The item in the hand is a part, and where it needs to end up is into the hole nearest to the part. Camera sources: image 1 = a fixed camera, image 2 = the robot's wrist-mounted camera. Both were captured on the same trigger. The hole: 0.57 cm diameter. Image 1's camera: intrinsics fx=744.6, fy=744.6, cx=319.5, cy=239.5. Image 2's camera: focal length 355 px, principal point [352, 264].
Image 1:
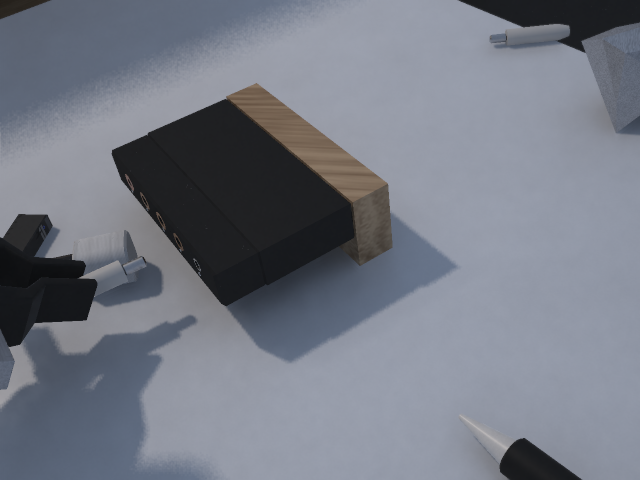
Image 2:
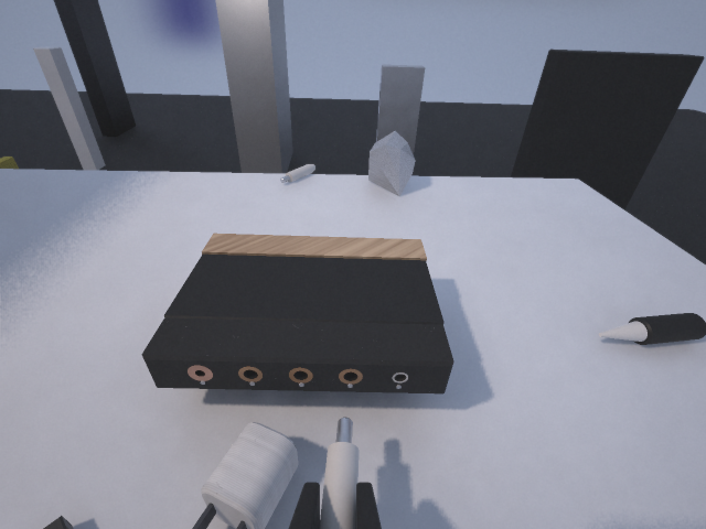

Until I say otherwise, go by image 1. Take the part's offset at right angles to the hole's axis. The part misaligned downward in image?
Yes

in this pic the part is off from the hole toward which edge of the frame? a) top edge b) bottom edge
b

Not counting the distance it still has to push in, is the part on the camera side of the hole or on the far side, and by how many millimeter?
On the far side, 3 mm.

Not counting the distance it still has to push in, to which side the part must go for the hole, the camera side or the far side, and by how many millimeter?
To the camera side, 3 mm.
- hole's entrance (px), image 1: [178, 241]
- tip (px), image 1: [145, 260]
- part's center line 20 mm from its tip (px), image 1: [104, 279]
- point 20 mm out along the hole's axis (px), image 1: [139, 261]
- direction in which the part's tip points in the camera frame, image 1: [0.85, -0.41, 0.32]
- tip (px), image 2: [345, 420]
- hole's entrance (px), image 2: [350, 376]
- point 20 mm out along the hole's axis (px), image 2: [350, 423]
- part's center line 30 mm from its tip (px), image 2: [338, 514]
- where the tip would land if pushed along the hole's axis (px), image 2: [346, 380]
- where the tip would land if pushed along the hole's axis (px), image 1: [178, 244]

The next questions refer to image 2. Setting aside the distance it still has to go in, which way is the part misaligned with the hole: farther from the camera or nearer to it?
Farther

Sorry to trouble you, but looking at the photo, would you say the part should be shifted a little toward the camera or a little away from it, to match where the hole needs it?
toward
